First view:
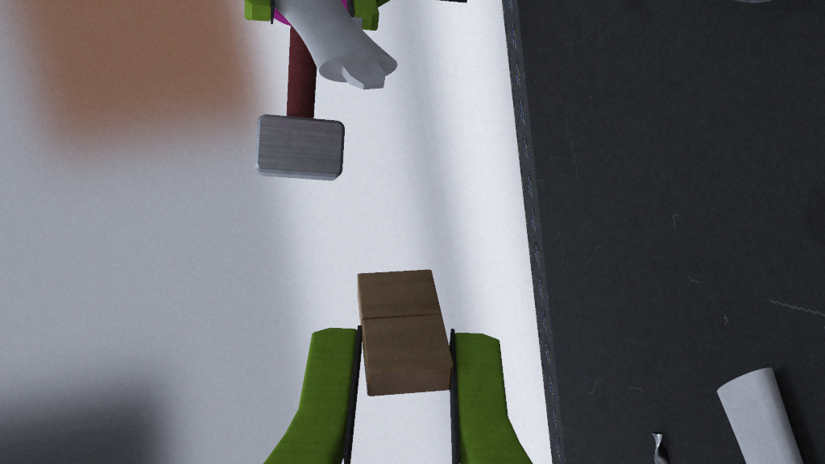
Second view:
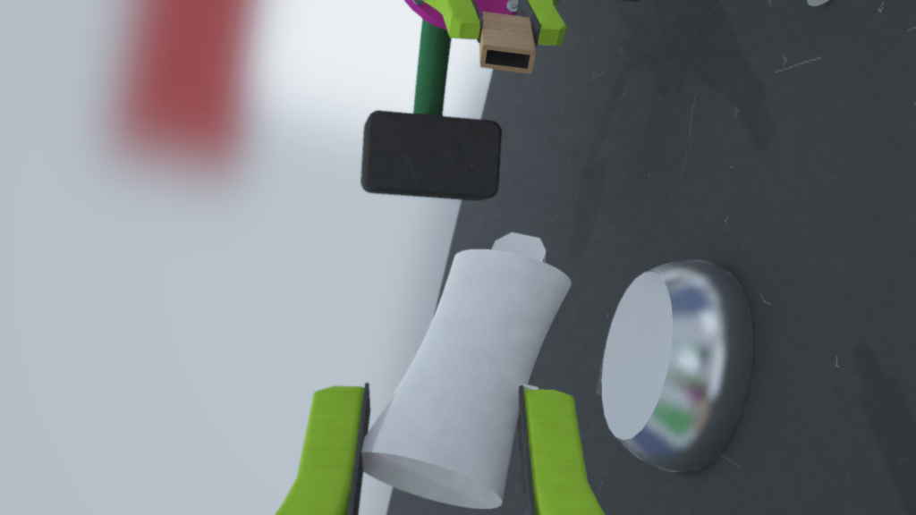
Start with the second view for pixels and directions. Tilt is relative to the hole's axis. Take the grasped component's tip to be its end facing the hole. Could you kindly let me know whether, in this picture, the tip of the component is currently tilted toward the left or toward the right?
The tip is tilted toward the right.

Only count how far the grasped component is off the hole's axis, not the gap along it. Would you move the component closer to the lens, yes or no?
Yes

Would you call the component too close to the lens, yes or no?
No

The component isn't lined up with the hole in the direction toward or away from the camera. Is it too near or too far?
Too far

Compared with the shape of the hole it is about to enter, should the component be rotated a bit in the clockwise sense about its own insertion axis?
Yes
